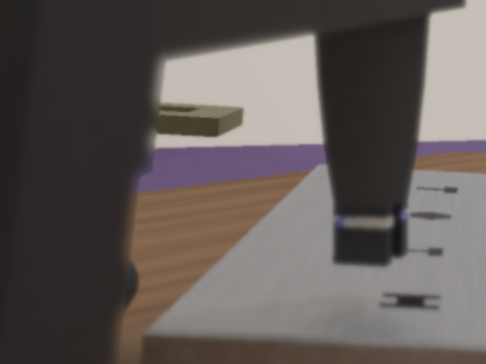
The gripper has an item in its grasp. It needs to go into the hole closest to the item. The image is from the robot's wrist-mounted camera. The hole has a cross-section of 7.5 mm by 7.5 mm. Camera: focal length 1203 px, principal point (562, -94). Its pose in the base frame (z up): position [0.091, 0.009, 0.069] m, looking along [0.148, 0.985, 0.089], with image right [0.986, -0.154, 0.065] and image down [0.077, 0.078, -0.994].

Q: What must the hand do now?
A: Swing the item's top 4° to the right, pivoting on its tip. Roll it 18° anticlockwise, as seen from its top. Shift the item 5 mm to the right. Then guide it straight in.
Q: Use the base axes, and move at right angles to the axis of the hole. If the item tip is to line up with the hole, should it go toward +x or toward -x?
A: +x
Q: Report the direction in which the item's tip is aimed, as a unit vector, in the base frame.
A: [0.07, 0.01, -1.00]
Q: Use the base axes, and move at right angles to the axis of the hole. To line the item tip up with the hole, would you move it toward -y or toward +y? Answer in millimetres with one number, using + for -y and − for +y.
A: 1
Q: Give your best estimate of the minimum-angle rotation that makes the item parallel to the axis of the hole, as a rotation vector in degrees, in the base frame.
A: [0, 4, 0]
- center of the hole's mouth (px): (410, 301)
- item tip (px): (370, 259)
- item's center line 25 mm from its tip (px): (372, 63)
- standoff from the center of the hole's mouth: 5 mm
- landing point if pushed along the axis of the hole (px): (367, 298)
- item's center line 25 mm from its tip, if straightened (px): (385, 63)
